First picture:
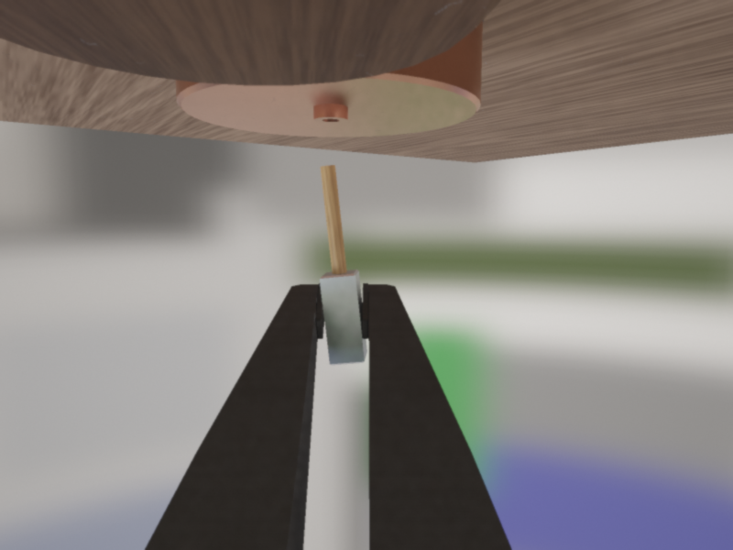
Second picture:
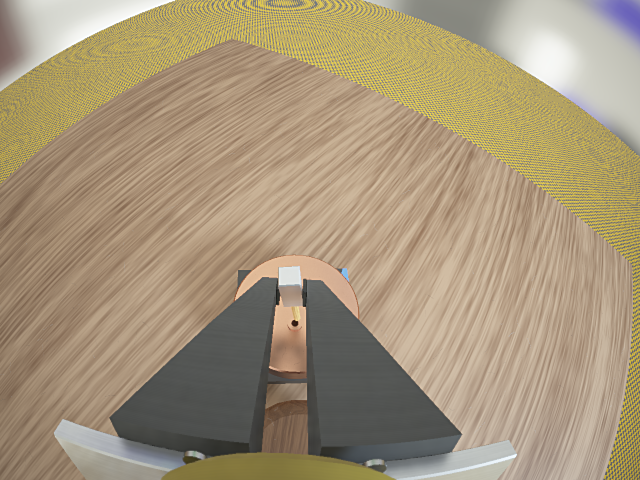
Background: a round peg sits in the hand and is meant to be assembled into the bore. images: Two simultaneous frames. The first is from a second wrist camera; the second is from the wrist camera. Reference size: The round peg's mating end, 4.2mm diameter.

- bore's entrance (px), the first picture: (330, 120)
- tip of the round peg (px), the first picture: (327, 166)
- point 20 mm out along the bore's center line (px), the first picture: (331, 194)
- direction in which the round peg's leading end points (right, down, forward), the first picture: [-0.10, -0.99, -0.13]
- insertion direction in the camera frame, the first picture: [0.00, -0.99, -0.11]
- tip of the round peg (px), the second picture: (297, 317)
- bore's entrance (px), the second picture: (294, 323)
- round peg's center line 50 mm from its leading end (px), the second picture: (289, 280)
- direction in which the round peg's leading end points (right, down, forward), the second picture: [0.01, 0.55, 0.83]
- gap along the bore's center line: 12.3 mm
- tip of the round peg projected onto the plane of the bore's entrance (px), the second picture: (296, 323)
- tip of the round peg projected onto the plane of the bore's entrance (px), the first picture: (327, 120)

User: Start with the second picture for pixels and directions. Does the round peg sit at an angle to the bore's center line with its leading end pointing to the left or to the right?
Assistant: right

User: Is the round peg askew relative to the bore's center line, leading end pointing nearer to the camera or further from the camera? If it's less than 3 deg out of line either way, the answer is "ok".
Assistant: ok
